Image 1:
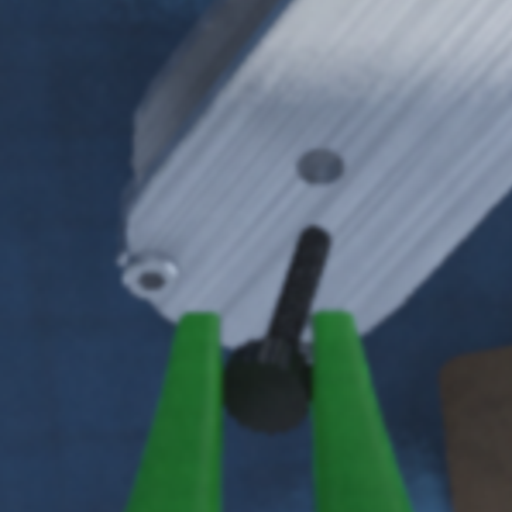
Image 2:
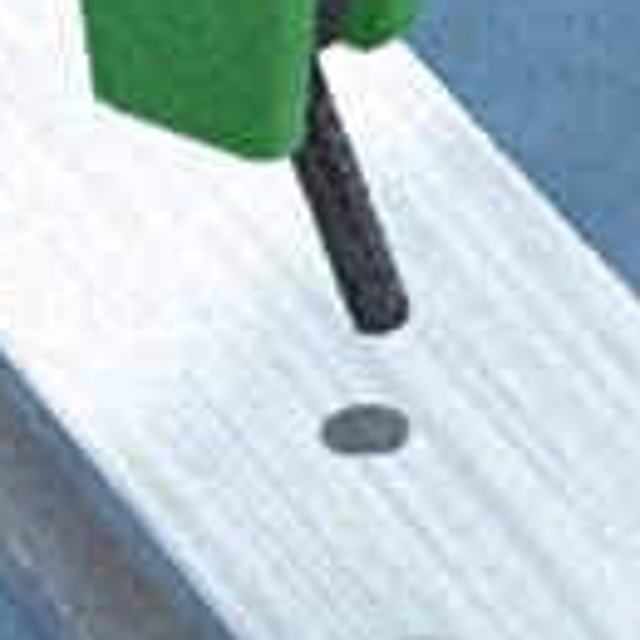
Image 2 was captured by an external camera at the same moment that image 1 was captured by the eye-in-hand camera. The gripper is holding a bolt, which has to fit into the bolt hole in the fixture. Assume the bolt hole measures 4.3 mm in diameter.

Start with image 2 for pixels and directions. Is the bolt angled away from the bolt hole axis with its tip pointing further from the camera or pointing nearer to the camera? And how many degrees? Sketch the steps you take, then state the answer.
If it were straight, the bolt would be seen about 54° from end-on
It's seen about 48° from end-on
Its back end leans 54 - 48 = 6° nearer to the camera, so its tip points further from the camera
Answer: 6° further
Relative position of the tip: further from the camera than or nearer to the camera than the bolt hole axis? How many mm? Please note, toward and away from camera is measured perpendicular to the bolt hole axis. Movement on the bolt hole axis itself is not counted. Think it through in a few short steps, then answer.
Image 2: tip at x=381, y=316, bolt hole at x=364, y=431
Image 1: tip at x=315, y=238, bolt hole at x=320, y=167
Let g be the gap along the axis, d the offset away from image 2's camera, and s the offset to the right in image 2
s ≈ 1.1 mm
In image 2 it looks 5.2 mm out along the axis: 0.8 g + 0.6 d = 5.2
In image 1 it looks -0.7 mm across the axis (right is positive): 0.87 d + 0.49 s = -0.7
Solving: g = 7.6 mm, d = -1.4 mm
Answer: 1.4 mm nearer
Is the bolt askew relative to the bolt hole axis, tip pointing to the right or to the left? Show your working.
Tip at x=381, y=316
10 mm back along its center line: x=323, y=161
If it were straight, that would be at x=372, y=137
The difference has a component of 49.4 px to the left
At about 22.29 px/mm, that's 49.4 / 22.29 = 2.2 mm
Its back end leans asin(2.2 / 10) = 13° that way, so its tip points to the right
Answer: Right
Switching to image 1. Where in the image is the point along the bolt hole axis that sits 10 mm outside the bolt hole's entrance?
x=324, y=244
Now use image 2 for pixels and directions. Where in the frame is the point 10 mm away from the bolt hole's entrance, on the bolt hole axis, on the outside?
x=355, y=256
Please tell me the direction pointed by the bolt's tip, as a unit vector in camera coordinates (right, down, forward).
[0.28, 0.67, 0.69]
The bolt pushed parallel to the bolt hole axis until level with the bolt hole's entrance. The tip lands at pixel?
x=388, y=447
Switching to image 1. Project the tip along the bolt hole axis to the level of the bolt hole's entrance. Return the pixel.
x=313, y=181
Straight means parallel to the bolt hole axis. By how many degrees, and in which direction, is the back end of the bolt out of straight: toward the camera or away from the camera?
8°, toward the camera
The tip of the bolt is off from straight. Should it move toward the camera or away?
toward
